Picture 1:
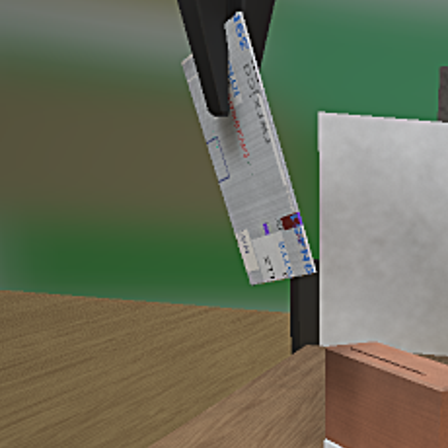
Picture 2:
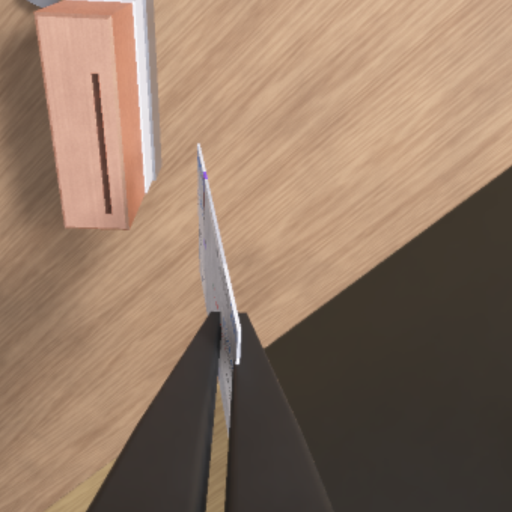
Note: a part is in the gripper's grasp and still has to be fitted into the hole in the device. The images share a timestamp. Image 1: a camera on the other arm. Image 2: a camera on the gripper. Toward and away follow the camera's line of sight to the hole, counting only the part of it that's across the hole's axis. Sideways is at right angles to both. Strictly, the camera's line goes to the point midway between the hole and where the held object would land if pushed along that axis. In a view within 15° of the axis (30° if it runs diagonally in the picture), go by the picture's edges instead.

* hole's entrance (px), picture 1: (385, 360)
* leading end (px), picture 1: (281, 279)
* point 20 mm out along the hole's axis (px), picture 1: (386, 313)
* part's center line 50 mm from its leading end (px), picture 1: (240, 144)
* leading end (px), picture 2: (199, 211)
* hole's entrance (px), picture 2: (102, 148)
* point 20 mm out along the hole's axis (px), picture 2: (90, 165)
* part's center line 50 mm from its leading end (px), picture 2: (217, 307)
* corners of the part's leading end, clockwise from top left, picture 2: (197, 147), (199, 147), (201, 265), (199, 265)
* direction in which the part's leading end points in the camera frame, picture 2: [-0.19, -0.70, 0.69]
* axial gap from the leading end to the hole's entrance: 33.7 mm
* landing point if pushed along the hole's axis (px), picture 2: (206, 178)
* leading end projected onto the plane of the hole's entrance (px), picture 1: (283, 364)
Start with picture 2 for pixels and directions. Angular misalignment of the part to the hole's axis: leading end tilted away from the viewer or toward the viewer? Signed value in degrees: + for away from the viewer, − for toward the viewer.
-7
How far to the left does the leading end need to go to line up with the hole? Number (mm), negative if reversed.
41.6
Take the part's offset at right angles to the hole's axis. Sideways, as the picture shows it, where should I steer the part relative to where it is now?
Further left
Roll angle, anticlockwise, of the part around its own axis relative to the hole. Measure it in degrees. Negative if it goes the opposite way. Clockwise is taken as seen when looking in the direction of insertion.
0
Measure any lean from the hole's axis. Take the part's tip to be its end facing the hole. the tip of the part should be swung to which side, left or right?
right
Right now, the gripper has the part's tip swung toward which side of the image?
Left
